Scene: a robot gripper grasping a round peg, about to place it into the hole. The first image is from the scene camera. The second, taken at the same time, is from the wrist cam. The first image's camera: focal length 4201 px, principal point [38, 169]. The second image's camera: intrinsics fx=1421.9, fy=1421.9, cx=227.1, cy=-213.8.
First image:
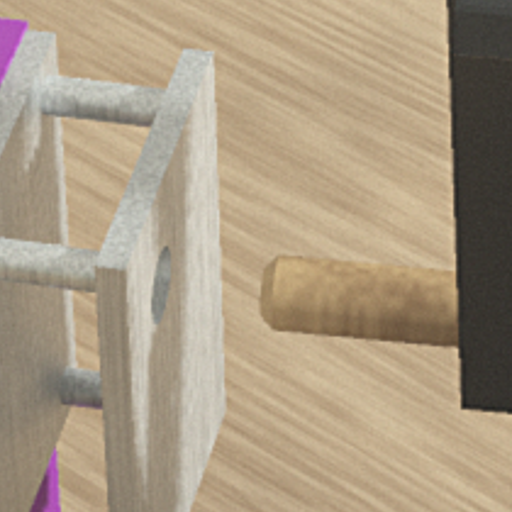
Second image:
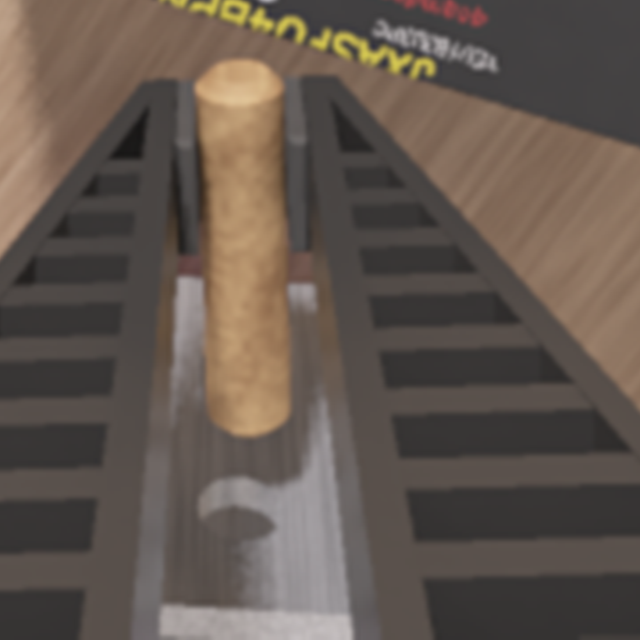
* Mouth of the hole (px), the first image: [161, 285]
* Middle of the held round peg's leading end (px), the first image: [262, 291]
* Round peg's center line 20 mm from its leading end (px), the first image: [430, 307]
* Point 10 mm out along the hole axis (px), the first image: [242, 296]
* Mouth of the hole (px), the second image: [240, 508]
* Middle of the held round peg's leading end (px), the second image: [249, 419]
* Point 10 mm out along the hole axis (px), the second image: [247, 431]
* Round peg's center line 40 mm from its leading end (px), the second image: [239, 76]
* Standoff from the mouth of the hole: 12.5 mm
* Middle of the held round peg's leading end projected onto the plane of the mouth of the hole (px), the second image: [241, 516]
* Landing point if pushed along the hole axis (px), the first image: [160, 277]
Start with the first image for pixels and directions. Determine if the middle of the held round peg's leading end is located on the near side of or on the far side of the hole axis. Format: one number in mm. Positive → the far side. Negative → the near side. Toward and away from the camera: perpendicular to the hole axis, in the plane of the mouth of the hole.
-0.8
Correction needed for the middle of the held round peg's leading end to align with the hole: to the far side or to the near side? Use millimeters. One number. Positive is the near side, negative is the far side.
-0.8
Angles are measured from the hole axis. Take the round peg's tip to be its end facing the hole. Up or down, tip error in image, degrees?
Down 2°
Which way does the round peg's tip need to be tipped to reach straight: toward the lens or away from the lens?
Away from the lens, by 5°.
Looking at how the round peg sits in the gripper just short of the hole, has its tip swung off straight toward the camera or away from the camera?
Its tip has swung 5° toward the camera.
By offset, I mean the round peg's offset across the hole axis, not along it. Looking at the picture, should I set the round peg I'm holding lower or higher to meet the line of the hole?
lower
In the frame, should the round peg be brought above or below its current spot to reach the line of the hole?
Below
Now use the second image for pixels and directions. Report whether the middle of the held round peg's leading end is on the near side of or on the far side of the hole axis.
Near side
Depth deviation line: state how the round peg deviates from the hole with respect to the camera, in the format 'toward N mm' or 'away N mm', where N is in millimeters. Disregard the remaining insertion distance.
toward 1.2 mm
